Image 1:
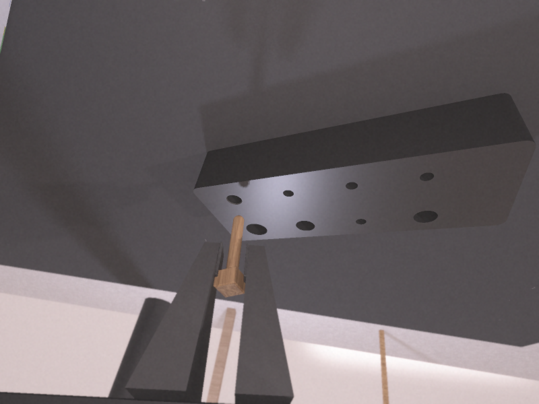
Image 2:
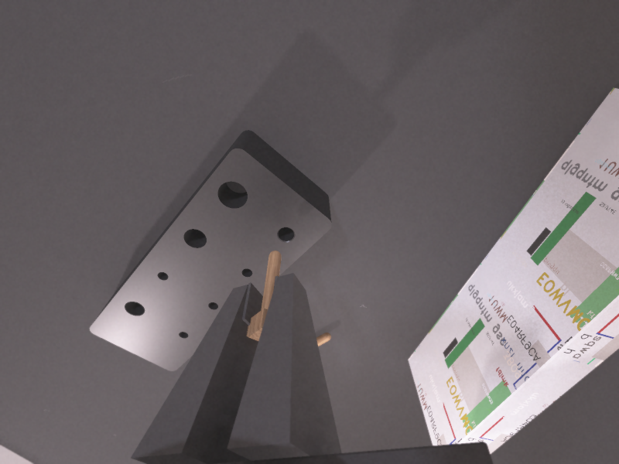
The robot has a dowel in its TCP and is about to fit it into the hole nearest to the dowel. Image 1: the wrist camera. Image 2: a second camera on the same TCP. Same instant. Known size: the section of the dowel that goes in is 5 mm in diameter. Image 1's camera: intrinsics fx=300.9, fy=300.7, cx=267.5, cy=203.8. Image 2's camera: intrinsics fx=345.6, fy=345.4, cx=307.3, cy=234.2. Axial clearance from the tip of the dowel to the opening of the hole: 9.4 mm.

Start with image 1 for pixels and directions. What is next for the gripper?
Tilt the dowel's rear end 4° to the left and 12° away from the viewer, pivoting on its leading end. Shift the dowel 4.2 mm to the left and 1.5 mm away from the viewer. Then push it straight in.

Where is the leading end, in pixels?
[239, 216]

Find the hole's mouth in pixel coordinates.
[234, 199]

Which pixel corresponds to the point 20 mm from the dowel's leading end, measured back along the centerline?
[234, 252]

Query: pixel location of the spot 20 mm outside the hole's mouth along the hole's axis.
[224, 236]

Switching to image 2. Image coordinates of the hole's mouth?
[286, 234]

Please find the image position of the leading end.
[275, 252]

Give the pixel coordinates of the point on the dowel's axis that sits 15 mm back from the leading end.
[271, 281]

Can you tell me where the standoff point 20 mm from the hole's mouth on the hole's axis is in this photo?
[282, 263]

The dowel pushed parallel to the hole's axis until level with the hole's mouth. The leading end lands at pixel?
[277, 239]

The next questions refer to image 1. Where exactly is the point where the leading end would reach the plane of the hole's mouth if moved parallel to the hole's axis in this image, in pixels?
[243, 200]

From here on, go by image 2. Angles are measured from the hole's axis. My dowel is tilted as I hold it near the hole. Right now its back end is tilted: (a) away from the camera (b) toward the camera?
a

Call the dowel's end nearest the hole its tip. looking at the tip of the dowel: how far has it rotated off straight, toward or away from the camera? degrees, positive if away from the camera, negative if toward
-13°

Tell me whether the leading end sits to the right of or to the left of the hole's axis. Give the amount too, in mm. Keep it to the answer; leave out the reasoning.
3.3 mm left
